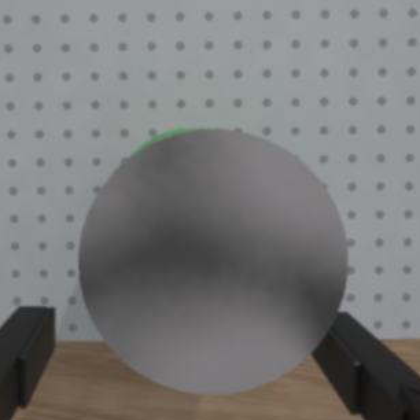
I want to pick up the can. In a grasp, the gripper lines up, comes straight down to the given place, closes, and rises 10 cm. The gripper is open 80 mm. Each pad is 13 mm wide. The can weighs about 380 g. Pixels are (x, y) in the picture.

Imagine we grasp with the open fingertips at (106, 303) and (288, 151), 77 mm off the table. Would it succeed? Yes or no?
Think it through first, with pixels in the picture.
Way in: clear.
The fingers overlap it by 33 mm from their tips.
Width at the pads: 73 mm
Once gripped, the pads press on it head-on.
Weight: about 380 g
Center of mass: (197, 225), 4 mm horizontally from the middle of where it's gripped
The pads can hold that.
Answer: Yes
